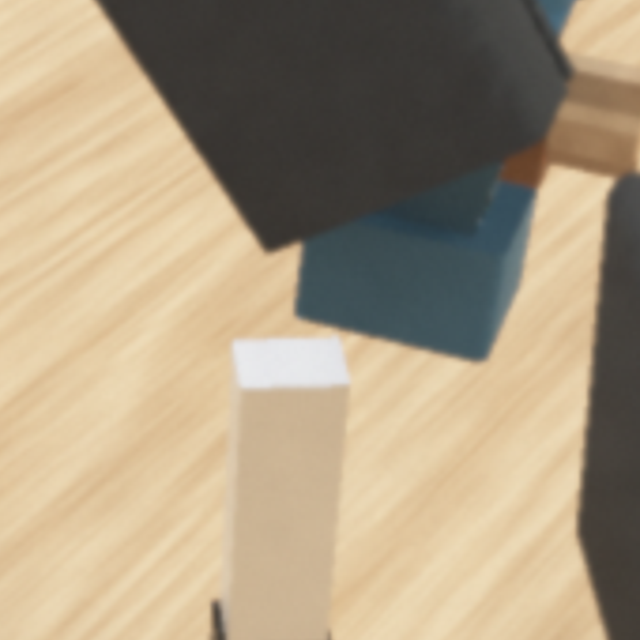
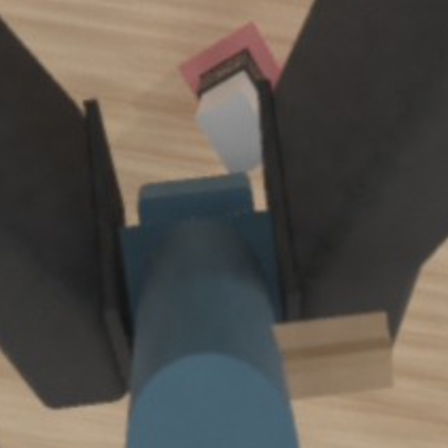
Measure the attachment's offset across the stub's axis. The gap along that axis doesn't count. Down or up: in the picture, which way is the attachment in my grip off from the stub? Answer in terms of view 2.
down
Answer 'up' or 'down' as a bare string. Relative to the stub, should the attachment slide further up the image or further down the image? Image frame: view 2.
up
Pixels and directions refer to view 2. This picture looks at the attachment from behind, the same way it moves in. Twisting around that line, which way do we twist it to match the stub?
Counterclockwise.
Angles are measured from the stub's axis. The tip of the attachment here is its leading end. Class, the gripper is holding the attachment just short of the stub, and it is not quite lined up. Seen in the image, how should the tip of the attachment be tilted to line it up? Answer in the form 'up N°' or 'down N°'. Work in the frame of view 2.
down 2°
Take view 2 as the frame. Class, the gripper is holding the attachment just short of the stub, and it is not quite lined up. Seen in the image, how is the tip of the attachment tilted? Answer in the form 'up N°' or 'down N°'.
up 2°
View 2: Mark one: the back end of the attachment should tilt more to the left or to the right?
left
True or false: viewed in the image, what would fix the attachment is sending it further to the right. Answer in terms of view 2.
True
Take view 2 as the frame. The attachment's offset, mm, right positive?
-3.5 mm
